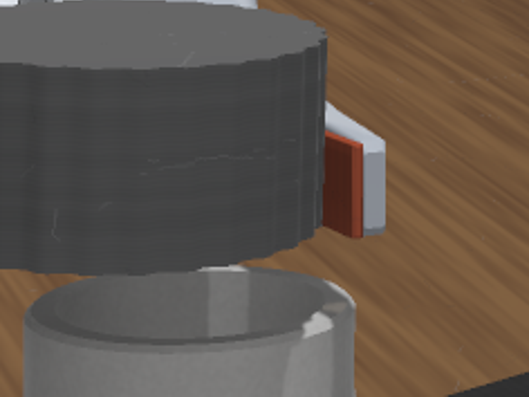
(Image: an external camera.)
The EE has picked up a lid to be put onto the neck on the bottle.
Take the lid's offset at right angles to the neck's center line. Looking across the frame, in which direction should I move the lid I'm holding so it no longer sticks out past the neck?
To the right.
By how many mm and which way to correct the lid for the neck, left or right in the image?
7 mm right
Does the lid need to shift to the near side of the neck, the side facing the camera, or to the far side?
far
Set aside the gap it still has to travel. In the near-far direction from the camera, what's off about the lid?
It's too near the camera.
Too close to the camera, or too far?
Too close.
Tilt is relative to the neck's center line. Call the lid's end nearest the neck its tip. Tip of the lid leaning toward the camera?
No
